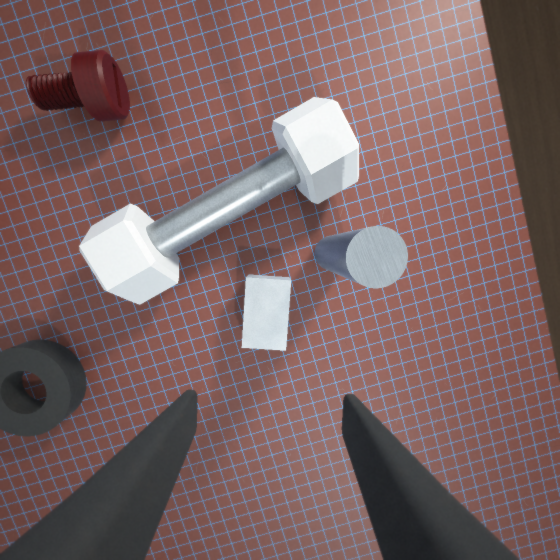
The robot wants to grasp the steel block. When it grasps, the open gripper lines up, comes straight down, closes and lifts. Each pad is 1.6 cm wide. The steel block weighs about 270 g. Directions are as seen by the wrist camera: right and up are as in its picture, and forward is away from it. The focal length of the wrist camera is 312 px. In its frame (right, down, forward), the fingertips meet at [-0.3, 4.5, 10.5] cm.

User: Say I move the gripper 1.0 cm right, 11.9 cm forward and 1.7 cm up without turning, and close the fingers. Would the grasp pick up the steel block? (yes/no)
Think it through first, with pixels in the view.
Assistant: Open fingertips: [254, 317] and [322, 319]
Their height above the table: 1.3 cm
Way in: a finger hits the steel block at [253, 311].
Answer: no

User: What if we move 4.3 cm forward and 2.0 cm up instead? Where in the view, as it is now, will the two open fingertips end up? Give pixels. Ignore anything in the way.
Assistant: [221, 330] and [324, 333]

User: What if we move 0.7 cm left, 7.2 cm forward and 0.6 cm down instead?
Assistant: [219, 368] and [305, 370]
